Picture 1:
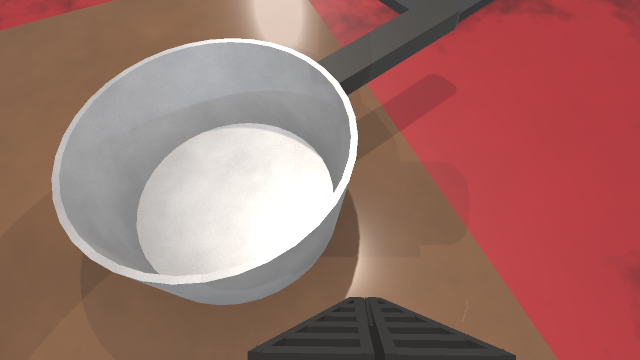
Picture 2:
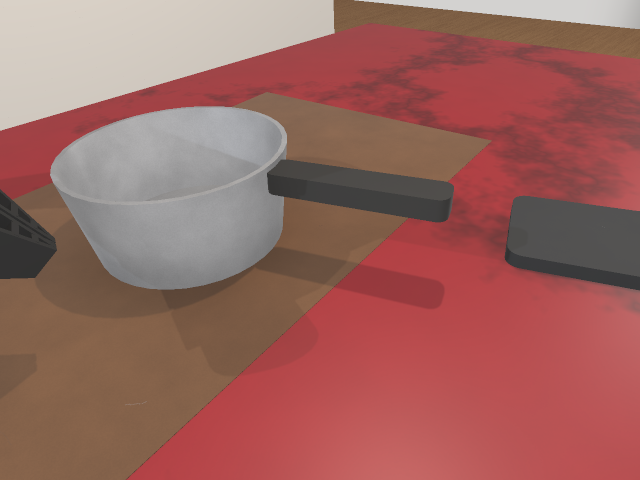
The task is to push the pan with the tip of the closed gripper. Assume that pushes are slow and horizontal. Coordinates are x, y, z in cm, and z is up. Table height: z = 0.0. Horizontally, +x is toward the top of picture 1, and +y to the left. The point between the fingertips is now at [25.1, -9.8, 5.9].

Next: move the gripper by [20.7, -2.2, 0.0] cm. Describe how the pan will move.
It slides, and turns counterclockwise by about 15° (seen from above).
